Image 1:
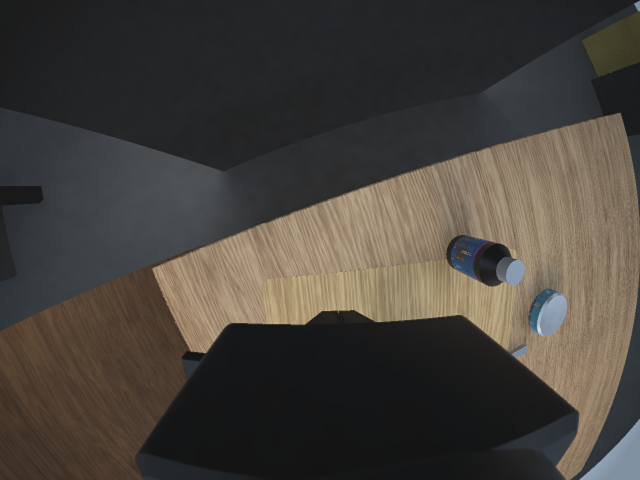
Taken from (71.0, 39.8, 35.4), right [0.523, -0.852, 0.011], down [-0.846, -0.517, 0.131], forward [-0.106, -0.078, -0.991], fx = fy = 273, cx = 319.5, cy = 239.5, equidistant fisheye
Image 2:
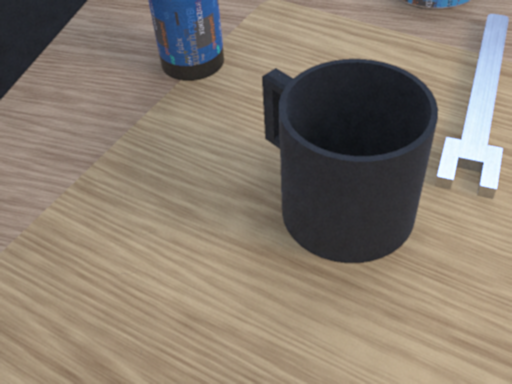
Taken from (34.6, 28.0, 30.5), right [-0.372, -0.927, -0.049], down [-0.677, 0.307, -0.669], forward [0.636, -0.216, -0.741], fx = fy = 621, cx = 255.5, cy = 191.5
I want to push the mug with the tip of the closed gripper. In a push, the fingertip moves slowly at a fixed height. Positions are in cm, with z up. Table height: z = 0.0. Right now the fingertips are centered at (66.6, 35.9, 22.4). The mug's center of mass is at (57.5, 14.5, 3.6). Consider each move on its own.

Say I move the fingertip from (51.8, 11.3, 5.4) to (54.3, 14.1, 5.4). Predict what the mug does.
It slides, and turns clockwise by about 5° (seen from above).

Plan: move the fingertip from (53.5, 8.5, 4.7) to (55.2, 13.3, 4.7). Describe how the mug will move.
It slides, and turns clockwise by about 25° (seen from above).

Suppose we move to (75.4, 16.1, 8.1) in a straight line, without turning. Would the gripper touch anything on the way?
Yes.

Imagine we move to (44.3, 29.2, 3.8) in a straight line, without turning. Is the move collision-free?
Yes.
